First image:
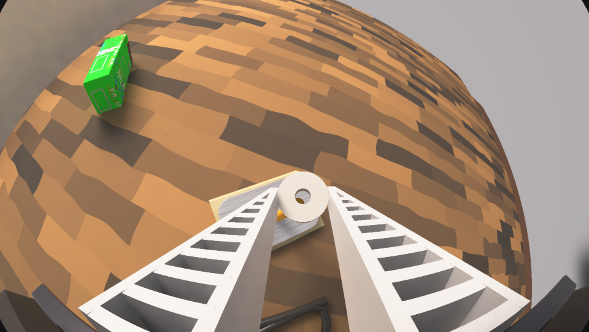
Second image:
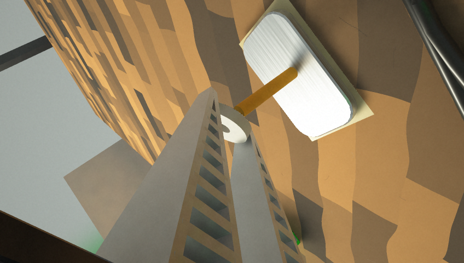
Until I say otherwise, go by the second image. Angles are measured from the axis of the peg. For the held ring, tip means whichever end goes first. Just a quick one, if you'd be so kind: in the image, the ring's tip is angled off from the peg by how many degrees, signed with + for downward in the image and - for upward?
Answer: -21°
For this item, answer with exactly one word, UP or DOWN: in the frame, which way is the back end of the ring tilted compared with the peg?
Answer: DOWN
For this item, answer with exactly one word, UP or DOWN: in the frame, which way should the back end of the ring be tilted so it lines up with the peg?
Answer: UP
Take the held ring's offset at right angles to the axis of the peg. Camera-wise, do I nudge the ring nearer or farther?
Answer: nearer
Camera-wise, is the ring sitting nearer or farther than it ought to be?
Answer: farther
